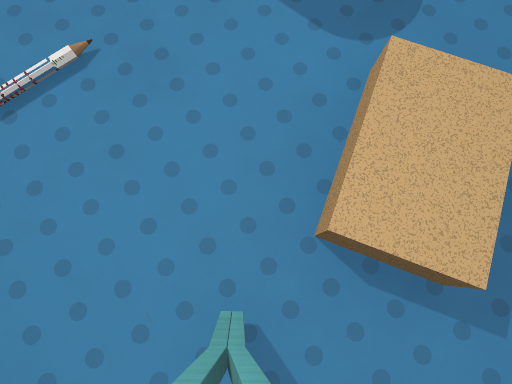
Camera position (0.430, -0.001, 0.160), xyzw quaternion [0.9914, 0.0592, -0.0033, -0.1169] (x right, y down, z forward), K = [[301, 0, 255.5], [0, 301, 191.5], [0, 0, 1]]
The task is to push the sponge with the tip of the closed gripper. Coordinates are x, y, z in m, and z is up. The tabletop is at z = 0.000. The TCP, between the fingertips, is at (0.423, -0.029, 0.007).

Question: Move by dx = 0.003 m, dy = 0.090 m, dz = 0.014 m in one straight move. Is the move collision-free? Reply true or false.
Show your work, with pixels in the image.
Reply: Path of the gripper's tip: (231, 321) to (260, 134)
Height above the table: 0.007 m to 0.020 m
Nothing is in the way.
Answer: true

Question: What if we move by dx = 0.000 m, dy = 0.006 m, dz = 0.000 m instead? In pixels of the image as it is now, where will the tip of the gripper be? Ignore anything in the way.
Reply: (233, 307)
